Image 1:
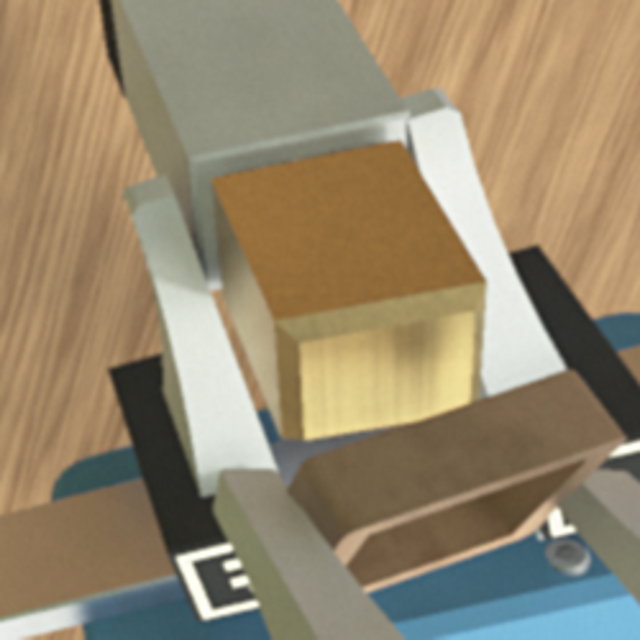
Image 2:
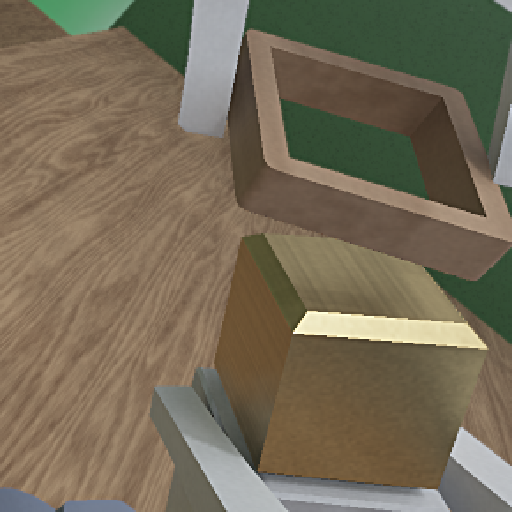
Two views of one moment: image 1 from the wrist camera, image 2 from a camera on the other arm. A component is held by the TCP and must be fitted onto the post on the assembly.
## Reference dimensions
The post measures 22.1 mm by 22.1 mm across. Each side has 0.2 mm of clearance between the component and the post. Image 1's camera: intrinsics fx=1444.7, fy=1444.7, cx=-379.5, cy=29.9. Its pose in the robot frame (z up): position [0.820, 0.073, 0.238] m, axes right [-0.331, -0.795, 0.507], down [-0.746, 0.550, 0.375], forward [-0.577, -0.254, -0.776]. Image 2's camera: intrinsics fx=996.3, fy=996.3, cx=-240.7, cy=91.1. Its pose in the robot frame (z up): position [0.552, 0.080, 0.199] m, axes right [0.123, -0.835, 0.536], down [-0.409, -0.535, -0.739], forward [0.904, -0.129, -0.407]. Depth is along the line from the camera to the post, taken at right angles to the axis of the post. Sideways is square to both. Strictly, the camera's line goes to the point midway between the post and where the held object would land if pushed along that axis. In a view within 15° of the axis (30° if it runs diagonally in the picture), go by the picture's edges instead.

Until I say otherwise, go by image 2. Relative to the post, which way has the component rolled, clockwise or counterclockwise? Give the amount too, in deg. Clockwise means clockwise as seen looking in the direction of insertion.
clockwise, 7°

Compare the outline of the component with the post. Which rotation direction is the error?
Clockwise

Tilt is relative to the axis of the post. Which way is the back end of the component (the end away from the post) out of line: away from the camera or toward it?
Toward it

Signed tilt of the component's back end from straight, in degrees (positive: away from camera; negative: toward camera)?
-10°

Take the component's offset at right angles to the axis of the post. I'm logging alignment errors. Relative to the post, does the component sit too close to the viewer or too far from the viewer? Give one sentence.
It sits too far from the viewer.

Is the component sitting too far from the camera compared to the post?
Yes

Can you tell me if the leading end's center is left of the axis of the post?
yes

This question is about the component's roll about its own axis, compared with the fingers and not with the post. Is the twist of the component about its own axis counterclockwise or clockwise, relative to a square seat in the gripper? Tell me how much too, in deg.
counterclockwise, 9°
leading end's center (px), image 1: [400, 466]
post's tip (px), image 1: [386, 378]
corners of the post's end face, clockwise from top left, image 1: [299, 343], [475, 311], [469, 411], [304, 439]
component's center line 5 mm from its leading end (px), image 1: [430, 512]
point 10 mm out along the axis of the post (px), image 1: [424, 453]
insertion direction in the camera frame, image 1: [0.01, -0.62, 0.79]
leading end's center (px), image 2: [338, 166]
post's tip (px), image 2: [357, 275]
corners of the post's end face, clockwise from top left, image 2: [263, 233], [402, 242], [466, 323], [307, 311]
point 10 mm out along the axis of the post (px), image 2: [376, 209]
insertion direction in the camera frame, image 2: [0.01, 0.91, 0.41]
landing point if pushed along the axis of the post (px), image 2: [315, 255]
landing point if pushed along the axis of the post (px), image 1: [350, 361]

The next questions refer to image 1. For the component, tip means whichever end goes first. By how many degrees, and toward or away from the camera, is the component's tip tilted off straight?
19 degrees, toward the camera.

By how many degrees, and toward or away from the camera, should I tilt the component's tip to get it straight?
19 degrees, away from the camera.

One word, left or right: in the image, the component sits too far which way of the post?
left

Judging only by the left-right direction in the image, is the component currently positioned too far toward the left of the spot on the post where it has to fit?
Yes
